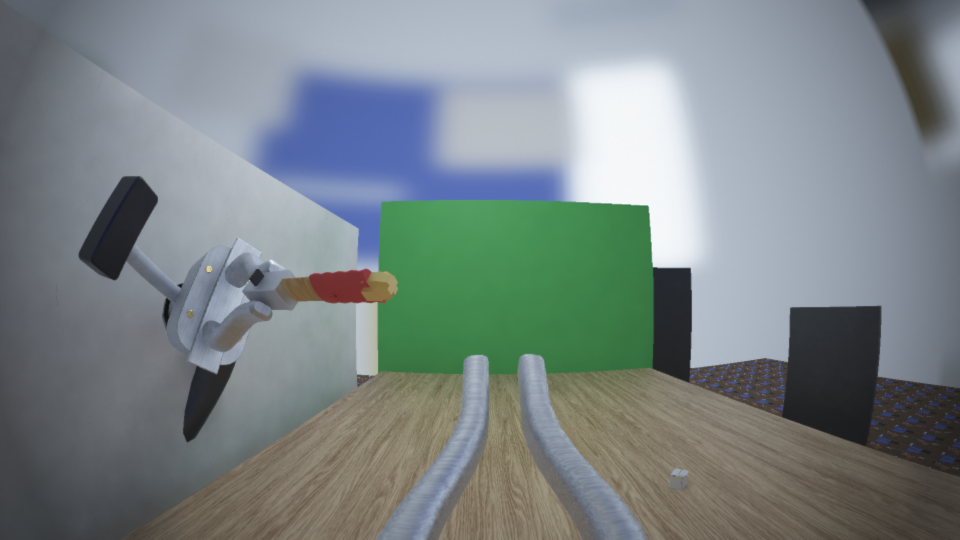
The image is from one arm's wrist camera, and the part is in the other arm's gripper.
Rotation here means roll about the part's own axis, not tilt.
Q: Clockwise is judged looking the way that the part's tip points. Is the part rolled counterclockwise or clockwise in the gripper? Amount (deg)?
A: Counterclockwise, 16°
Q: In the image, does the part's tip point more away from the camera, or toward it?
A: Toward
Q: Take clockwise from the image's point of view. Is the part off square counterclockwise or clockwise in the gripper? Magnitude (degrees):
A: Clockwise, 16°
